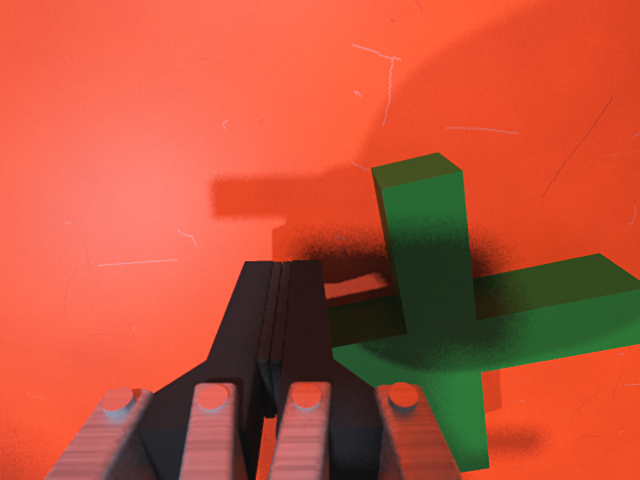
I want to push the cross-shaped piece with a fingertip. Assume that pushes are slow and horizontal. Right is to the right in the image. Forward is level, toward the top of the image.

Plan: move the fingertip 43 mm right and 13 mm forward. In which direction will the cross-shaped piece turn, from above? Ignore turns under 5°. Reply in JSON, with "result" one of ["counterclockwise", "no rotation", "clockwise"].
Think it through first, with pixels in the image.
The push goes from (284, 287) to (452, 241).
In the image, it goes mostly right.
The center of mass is at (435, 331).
The push's line passes above the center of mass.
Pushing right, above the center of mass, turns it clockwise.
Answer: {"result": "clockwise"}
